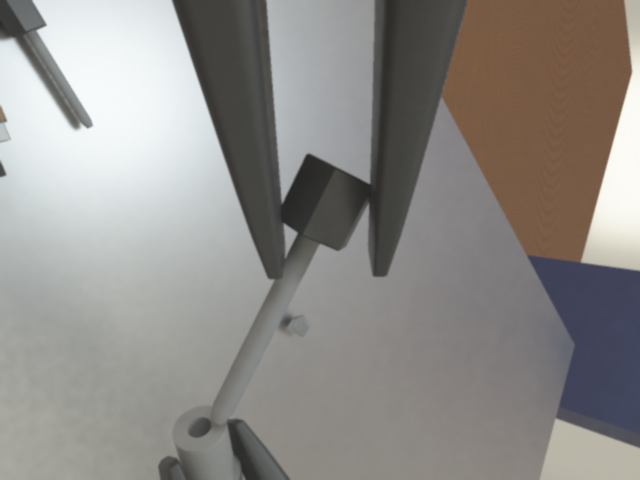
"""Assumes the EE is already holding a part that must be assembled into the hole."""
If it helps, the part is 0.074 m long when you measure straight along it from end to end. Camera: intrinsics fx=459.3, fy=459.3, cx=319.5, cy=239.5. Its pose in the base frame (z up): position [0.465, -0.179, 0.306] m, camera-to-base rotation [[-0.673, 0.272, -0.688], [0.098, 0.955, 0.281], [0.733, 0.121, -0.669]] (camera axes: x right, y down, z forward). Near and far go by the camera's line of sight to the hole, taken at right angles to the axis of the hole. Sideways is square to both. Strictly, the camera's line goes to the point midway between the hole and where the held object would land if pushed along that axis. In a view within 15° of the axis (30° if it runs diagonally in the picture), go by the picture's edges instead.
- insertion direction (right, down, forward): [0.03, 0.86, 0.51]
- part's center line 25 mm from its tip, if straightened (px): (203, 350)

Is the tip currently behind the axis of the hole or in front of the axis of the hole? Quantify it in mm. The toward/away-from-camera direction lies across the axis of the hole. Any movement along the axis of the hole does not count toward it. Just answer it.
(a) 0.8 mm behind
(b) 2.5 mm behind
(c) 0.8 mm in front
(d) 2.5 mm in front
d

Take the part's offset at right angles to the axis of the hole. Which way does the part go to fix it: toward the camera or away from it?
Away from the camera, 2.5 mm.

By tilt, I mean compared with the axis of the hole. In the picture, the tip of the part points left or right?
left

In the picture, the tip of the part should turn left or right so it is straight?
right
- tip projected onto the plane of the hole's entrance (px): (219, 427)
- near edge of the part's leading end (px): (219, 424)
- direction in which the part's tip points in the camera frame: [-0.45, 0.88, 0.15]

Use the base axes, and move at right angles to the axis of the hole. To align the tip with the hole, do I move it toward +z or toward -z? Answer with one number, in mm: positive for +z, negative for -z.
-4.4

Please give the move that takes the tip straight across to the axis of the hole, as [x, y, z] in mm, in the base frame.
[3.5, -0.5, -4.4]
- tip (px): (218, 419)
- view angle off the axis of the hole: 40°
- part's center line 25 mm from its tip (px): (257, 340)

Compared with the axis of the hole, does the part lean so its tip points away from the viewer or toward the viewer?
toward
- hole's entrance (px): (199, 427)
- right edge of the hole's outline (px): (211, 423)

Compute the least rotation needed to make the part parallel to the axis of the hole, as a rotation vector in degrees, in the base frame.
[8, 8, 33]
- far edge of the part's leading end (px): (216, 413)
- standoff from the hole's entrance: 3.7 mm

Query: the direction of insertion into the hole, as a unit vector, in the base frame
[-0.14, 0.97, -0.22]
